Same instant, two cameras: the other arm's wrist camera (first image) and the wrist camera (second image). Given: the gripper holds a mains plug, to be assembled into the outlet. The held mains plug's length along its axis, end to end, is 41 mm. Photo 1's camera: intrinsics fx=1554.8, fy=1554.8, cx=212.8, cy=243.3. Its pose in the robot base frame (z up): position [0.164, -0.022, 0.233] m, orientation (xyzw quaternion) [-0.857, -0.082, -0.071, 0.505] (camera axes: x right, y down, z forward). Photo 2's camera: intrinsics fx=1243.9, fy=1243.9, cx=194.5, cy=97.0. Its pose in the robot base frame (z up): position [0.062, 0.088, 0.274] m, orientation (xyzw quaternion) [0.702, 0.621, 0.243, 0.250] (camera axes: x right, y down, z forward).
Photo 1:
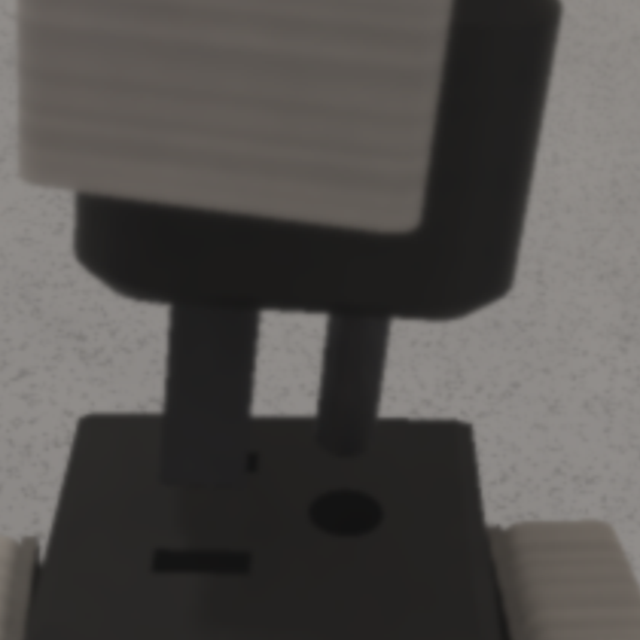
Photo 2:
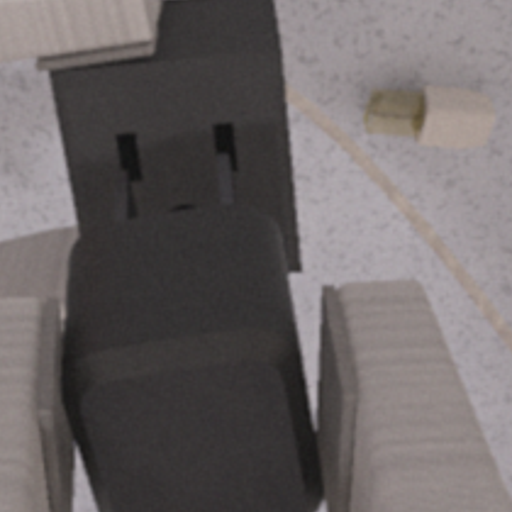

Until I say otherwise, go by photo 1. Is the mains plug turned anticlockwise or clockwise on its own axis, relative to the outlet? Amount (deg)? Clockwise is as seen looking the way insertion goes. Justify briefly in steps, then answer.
Across its leading end, its midline runs from (162, 432) to (373, 445)
Matched to the outlet, that would run from (163, 428) to (373, 448)
So it's rolled about 4° anticlockwise
So: Anticlockwise, 4°

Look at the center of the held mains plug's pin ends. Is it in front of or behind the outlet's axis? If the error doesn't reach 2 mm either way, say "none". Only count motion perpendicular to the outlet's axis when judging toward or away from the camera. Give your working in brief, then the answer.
Photo 1: leading end at (268, 438), outlet at (271, 510)
Photo 2: leading end at (183, 212), outlet at (181, 186)
Let g be the gap along the axis, d the offset away from photo 1's camera, and s the offset to the right in photo 1
s ≈ -0.2 mm
In photo 1 it looks 5.5 mm out along the axis: 0.79 g + 0.62 d = 5.5
In photo 2 it looks 0.2 mm across the axis (right is positive): 0.99 d + 0.17 s = 0.2
Solving: g = 6.8 mm, d = 0.2 mm
So: none

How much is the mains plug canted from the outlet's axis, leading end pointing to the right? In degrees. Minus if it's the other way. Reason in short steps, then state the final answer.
Leading end at (268, 438)
10 mm back along its center line: (279, 327)
If it were straight, that would be at (267, 328)
The difference has a component of 12.5 px to the right
At about 13.4 px/mm, that's 12.5 / 13.4 = 0.9 mm
Its tail end leans asin(0.9 / 10) = 5° that way, so its leading end points to the left
So: -5
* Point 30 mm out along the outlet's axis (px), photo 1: (268, 171)
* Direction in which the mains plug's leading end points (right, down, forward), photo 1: [-0.07, 0.89, 0.46]
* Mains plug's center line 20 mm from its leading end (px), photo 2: (189, 320)
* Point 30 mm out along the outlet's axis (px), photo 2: (180, 327)
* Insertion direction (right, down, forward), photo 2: [-0.01, -0.46, 0.89]
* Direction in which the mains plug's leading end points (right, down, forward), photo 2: [-0.05, -0.54, 0.84]
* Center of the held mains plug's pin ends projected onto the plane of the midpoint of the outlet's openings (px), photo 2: (183, 184)
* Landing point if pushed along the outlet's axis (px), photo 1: (268, 509)
